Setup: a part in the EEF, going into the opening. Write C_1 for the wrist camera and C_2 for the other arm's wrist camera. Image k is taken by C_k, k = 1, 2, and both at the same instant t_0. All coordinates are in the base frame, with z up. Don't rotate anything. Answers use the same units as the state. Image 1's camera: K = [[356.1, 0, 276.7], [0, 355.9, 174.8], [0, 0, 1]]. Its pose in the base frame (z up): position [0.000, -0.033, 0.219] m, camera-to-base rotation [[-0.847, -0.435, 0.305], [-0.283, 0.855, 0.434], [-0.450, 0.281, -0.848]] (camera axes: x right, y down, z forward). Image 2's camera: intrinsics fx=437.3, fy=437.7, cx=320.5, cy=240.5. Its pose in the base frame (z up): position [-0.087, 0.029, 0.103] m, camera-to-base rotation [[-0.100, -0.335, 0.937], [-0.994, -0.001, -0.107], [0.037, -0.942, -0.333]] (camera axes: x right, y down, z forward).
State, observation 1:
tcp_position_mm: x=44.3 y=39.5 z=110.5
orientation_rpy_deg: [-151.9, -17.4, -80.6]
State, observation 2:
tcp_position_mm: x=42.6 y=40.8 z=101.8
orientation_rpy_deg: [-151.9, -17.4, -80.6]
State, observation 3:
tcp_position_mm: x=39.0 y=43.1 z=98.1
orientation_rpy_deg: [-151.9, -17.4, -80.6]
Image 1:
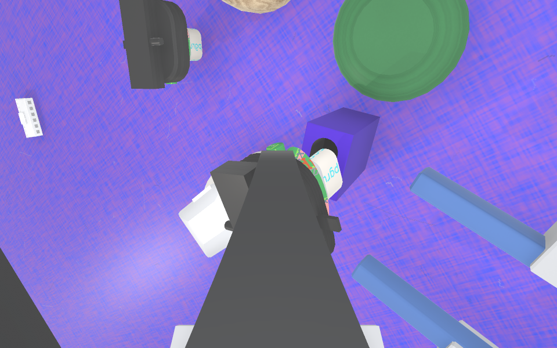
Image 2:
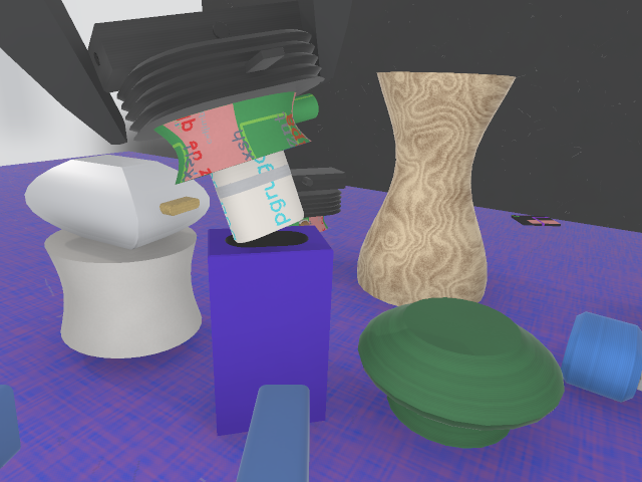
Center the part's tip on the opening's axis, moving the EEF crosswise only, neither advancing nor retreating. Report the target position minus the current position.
x=6.3 y=1.1 z=0.0
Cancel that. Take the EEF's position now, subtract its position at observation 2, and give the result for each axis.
x=-3.6 y=2.3 z=-3.7
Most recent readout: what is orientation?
[-151.9, -17.4, -80.6]
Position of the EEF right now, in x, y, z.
x=39.0 y=43.1 z=98.1
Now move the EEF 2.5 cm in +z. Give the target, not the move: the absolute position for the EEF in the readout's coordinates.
x=39.0 y=43.1 z=123.1
